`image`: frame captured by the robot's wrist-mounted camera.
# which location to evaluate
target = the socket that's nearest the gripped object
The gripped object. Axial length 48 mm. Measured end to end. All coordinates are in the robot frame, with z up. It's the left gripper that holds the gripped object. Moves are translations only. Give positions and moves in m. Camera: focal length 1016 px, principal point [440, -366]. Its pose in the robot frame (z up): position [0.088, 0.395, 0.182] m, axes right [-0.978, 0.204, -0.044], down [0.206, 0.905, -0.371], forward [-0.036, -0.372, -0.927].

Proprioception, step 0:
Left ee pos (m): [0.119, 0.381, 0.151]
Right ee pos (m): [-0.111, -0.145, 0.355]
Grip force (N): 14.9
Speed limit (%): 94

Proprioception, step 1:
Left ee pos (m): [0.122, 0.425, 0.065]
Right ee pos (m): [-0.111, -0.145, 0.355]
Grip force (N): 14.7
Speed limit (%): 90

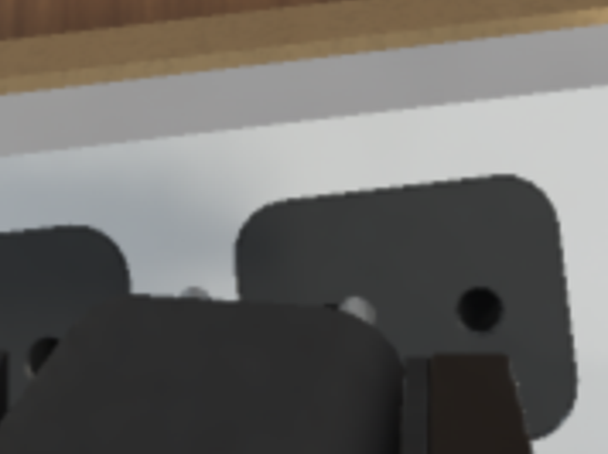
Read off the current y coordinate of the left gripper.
0.425 m

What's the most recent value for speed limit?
90%

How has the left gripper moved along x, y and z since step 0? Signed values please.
[0.003, 0.044, -0.086]

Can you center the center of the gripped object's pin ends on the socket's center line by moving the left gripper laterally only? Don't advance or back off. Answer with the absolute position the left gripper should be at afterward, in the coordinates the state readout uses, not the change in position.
[0.110, 0.436, 0.062]
